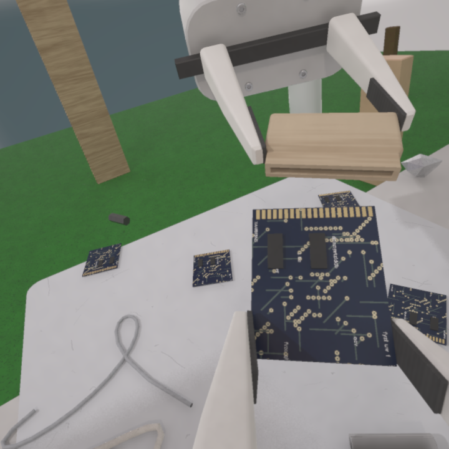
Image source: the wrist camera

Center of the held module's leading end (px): (311, 208)
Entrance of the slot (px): (328, 172)
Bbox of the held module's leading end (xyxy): [253, 205, 374, 210]
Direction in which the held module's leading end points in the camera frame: [0.05, -0.93, 0.36]
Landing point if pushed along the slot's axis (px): (313, 178)
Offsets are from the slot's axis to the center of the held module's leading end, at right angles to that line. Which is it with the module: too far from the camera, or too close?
Too far from the camera, 3.3 mm.
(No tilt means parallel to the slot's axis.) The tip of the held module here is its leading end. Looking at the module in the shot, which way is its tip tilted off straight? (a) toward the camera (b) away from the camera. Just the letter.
a
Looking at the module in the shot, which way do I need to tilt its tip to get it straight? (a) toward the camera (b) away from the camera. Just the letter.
b
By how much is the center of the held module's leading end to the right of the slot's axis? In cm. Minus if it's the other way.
-0.55
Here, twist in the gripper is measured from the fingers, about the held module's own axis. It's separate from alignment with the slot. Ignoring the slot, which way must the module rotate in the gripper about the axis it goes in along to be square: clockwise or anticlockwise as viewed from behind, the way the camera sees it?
clockwise
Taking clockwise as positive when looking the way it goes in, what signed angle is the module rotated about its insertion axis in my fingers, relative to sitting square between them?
-10°
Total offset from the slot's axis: 0.64 cm
